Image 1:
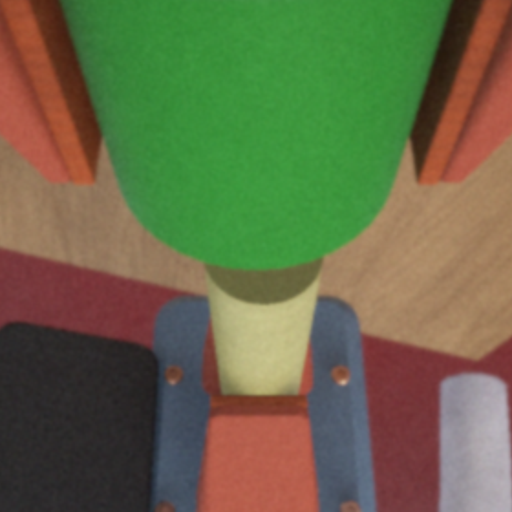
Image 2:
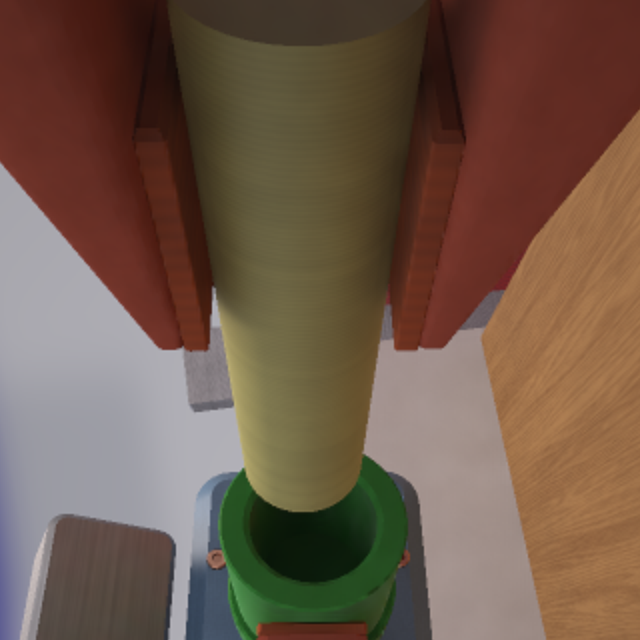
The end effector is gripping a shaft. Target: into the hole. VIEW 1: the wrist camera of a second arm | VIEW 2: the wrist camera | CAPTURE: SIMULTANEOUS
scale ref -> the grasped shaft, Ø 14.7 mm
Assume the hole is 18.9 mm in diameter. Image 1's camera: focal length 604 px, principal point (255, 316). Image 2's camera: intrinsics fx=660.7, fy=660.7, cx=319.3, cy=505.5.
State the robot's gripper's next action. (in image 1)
It's lined up and straight, so push it straight in.
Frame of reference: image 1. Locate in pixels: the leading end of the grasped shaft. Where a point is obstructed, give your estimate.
(263, 252)
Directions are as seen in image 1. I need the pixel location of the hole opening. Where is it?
(255, 152)
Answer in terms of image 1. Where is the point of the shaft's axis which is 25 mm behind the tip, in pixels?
(261, 339)
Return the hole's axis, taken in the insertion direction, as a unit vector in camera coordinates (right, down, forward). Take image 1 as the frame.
[0.00, -0.46, -0.89]
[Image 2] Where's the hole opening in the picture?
(313, 519)
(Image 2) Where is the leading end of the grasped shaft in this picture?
(302, 459)
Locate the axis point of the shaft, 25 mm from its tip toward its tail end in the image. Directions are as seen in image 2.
(301, 321)
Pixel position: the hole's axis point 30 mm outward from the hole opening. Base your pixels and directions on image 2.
(316, 398)
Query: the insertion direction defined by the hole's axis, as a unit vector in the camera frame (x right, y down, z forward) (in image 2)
[-0.02, 0.45, 0.89]
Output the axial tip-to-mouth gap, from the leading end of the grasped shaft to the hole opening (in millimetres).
15.7
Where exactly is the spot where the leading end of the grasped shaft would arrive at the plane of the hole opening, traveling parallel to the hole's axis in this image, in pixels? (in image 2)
(303, 514)
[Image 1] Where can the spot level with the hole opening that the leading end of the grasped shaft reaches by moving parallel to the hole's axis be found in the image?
(265, 164)
